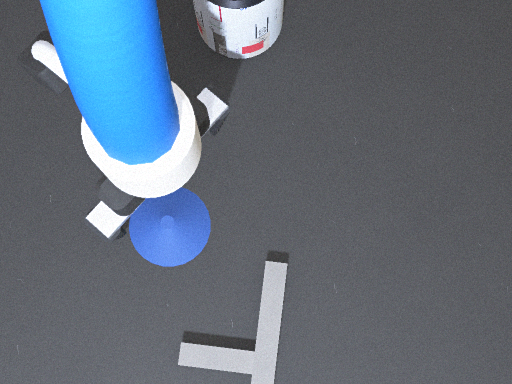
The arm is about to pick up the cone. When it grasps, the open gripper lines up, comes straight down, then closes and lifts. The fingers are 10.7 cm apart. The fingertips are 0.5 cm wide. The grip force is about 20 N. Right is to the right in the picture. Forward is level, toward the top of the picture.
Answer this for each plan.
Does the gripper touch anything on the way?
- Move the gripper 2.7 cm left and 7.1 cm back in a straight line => Yes
